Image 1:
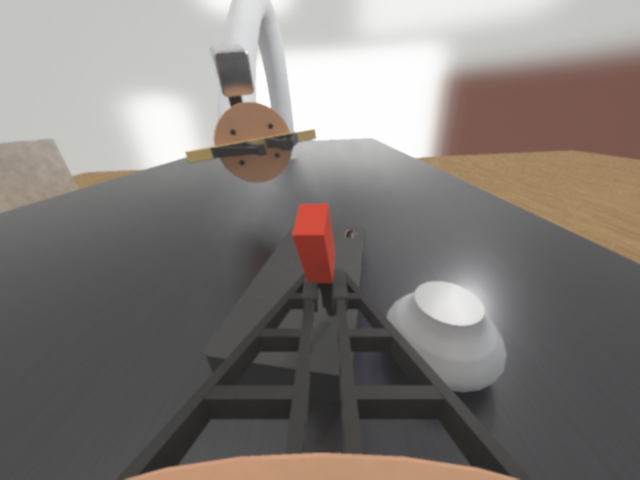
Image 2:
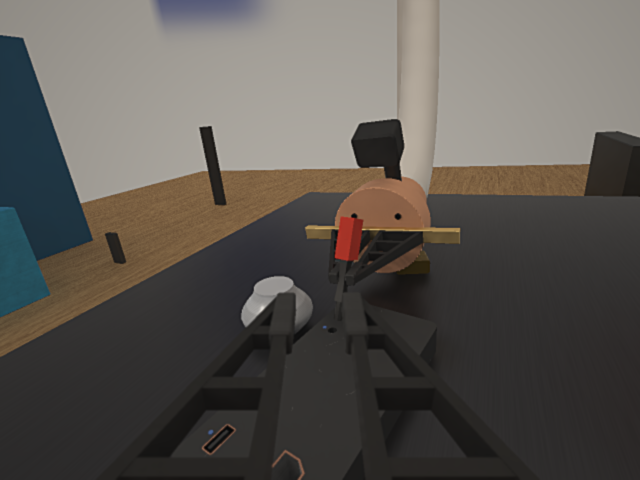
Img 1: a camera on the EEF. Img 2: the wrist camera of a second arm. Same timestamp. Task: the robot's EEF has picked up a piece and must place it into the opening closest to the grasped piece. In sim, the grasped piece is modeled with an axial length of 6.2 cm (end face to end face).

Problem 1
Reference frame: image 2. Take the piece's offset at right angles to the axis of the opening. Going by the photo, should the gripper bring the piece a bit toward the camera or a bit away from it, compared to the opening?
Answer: A bit toward the camera, 5.6 mm.
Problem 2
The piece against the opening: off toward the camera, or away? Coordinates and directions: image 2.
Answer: away
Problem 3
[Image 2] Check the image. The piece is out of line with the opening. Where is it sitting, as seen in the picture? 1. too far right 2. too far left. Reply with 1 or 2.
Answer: 1
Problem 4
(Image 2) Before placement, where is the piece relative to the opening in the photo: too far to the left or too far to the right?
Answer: It's too far to the right.
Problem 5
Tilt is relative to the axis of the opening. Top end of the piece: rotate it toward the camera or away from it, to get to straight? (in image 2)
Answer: Toward
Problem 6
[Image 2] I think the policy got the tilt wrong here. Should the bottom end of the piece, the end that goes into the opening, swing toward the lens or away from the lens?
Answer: away
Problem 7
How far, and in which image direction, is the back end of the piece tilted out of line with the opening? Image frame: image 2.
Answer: 13° to the right
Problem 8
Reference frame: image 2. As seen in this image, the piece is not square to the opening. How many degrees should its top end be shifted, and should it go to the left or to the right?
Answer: 13 degrees, to the left
